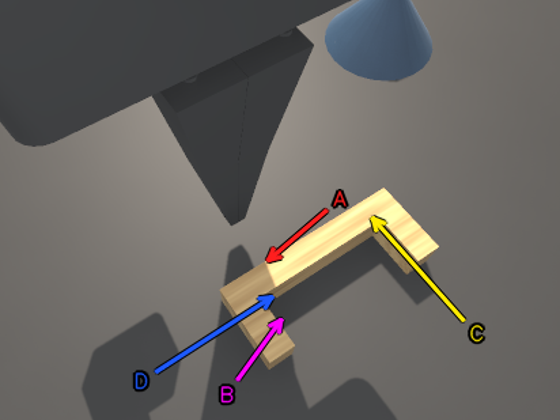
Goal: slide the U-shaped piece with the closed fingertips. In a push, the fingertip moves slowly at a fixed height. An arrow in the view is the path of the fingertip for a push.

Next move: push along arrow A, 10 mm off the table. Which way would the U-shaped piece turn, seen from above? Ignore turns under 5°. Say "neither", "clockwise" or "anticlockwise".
neither
